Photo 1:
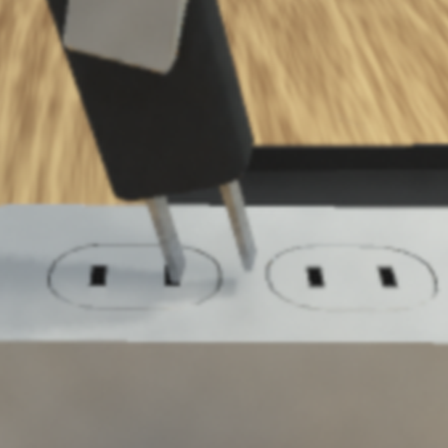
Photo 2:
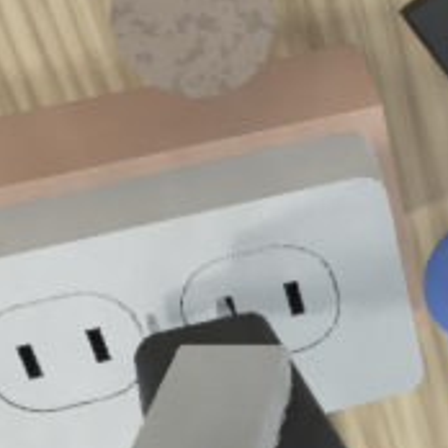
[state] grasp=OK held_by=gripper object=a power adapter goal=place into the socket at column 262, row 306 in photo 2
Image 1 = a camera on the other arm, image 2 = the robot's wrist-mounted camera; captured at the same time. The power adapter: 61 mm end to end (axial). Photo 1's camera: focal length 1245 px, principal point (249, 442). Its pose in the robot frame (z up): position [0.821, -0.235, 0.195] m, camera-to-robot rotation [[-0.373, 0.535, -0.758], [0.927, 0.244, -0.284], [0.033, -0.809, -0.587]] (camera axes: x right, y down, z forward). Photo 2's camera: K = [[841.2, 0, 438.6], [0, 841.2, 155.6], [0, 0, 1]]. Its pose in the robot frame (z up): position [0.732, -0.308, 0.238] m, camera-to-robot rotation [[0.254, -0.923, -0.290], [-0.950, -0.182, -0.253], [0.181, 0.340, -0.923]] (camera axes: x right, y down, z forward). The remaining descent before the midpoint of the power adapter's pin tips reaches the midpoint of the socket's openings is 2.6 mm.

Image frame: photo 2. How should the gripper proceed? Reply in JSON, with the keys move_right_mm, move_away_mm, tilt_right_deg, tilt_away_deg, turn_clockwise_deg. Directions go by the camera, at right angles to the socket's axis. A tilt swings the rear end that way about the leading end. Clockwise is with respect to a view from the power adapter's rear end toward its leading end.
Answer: {"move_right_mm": 13.7, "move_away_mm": -2.5, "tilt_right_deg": -15, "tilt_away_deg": 6, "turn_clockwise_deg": -9}
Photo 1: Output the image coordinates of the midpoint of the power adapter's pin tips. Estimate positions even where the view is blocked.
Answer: (215, 268)
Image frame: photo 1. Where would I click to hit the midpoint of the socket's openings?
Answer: (135, 275)
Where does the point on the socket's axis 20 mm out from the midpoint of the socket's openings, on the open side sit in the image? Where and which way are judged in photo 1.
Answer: (132, 166)
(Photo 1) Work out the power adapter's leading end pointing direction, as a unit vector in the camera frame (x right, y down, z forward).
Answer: [0.24, 0.77, 0.59]
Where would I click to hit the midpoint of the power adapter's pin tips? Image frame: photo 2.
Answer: (186, 320)
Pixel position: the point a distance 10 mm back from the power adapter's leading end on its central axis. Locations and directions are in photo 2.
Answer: (196, 344)
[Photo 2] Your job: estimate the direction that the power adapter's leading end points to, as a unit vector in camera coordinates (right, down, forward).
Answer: [-0.44, -0.26, 0.86]
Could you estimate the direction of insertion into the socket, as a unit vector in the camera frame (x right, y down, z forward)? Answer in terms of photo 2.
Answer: [-0.18, -0.34, 0.92]
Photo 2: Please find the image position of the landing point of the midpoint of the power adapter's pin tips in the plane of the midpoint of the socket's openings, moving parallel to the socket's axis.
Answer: (188, 313)
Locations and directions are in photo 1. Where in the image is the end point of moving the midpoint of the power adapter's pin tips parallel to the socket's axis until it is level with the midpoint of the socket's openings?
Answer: (215, 282)
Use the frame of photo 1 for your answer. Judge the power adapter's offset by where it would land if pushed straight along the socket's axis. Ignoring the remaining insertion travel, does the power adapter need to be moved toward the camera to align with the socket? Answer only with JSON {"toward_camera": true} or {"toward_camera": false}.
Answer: {"toward_camera": false}
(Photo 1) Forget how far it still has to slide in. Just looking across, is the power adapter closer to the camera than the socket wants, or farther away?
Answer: closer
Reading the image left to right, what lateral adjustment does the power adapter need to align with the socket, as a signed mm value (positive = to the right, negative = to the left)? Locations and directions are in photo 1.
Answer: -13.7 mm
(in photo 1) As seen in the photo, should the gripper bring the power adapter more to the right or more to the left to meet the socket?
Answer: It should bring it more to the left.
